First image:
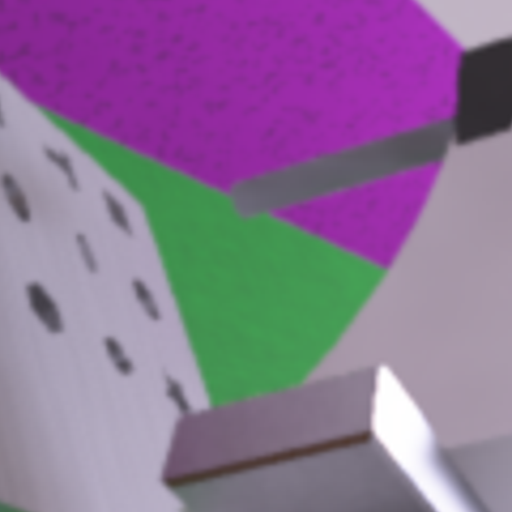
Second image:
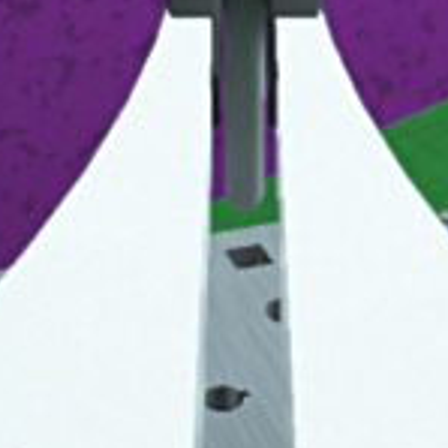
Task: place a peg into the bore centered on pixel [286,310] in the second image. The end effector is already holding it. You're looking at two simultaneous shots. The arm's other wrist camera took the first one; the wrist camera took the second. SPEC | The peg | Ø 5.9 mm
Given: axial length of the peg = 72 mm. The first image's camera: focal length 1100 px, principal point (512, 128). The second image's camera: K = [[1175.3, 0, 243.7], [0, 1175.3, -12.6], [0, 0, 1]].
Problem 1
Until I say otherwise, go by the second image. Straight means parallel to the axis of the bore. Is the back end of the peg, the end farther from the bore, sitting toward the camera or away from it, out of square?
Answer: Toward the camera

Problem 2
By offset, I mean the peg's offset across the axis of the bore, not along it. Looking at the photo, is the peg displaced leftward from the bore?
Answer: Yes
